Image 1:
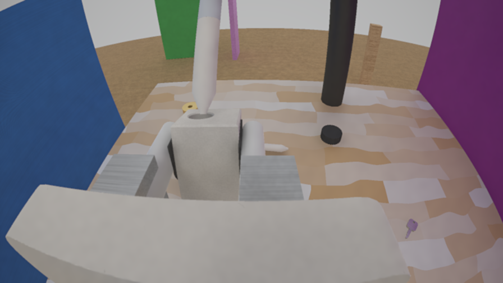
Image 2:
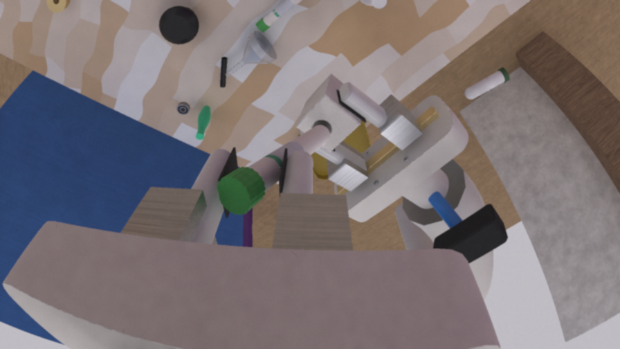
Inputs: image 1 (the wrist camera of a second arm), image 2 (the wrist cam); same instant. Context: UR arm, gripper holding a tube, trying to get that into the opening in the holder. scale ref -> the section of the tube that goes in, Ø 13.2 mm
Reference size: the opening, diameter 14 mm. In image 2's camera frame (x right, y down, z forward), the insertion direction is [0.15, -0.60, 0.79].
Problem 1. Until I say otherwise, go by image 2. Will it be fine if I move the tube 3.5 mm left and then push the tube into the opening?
No. Swing the tube's tail end 16° right and 11° away from the camera, pivoting on its tip. Then make that move, and slide it straight in.
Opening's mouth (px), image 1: (200, 115)
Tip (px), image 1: (203, 114)
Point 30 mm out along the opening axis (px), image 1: (197, 61)
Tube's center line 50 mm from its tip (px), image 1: (208, 28)
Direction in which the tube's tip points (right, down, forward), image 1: [-0.03, 1.00, 0.05]
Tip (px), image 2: (326, 130)
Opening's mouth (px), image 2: (321, 129)
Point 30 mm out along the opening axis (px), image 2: (316, 150)
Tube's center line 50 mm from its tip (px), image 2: (297, 150)
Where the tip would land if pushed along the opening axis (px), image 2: (326, 129)
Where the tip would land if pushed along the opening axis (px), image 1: (203, 116)

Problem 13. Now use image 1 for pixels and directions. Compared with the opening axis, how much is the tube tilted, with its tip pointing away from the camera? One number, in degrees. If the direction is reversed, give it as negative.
-18

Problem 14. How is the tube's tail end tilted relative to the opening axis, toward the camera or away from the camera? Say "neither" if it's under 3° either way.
Away
